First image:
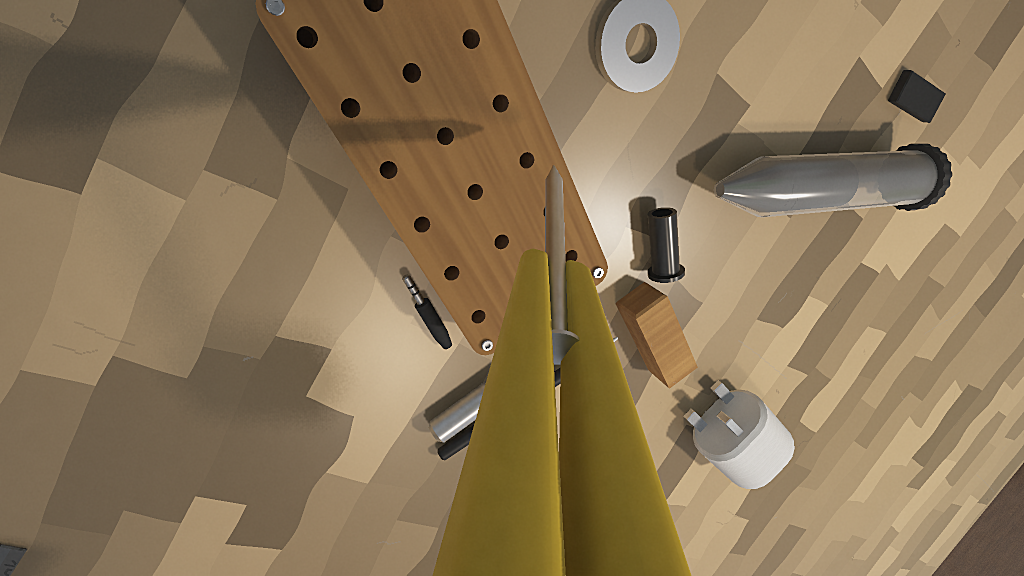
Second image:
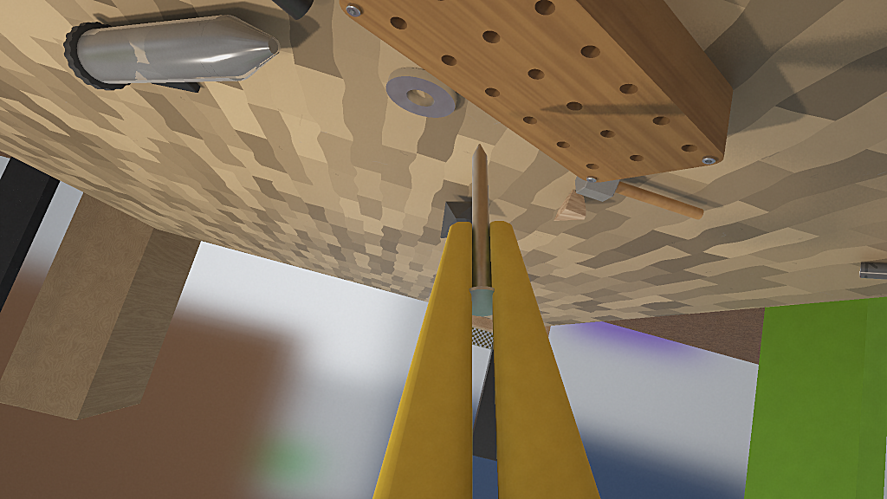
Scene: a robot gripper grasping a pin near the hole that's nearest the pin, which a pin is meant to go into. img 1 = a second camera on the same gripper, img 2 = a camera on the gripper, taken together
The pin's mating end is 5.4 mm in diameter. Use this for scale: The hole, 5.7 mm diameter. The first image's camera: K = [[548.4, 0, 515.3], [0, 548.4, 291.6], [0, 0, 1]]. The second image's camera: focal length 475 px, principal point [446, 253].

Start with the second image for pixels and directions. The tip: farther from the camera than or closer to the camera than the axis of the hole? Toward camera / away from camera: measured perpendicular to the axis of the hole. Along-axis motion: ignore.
Farther
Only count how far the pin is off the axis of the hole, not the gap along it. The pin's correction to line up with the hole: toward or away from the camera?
Toward
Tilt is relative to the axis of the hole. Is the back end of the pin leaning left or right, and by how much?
Right, 9°
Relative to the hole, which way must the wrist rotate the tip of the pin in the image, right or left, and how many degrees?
Right, 9 degrees
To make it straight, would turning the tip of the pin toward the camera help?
Yes
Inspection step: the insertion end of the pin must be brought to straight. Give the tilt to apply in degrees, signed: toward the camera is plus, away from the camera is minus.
32°
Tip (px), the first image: [553, 166]
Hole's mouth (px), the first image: [526, 160]
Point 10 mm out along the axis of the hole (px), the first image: [538, 165]
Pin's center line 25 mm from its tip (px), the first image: [554, 216]
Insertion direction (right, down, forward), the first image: [-0.37, -0.38, 0.85]
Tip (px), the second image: [479, 144]
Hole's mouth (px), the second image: [492, 92]
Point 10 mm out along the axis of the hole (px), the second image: [486, 116]
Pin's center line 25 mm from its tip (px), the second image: [480, 188]
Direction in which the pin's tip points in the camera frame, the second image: [0.04, -0.73, 0.68]
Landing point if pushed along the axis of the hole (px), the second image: [492, 95]
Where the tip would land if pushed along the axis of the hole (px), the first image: [528, 155]
